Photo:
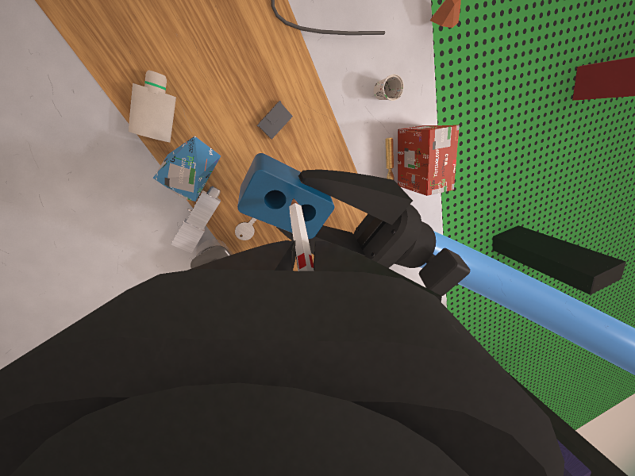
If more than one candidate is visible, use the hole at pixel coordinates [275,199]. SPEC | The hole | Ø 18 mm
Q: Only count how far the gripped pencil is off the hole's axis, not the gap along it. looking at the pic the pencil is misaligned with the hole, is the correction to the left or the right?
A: to the left

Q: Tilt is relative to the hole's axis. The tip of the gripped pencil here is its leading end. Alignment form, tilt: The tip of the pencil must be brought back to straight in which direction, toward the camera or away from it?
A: The tip must be brought back 2.4° toward the camera.

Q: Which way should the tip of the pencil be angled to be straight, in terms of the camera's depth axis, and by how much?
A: Toward the camera, 2.4°
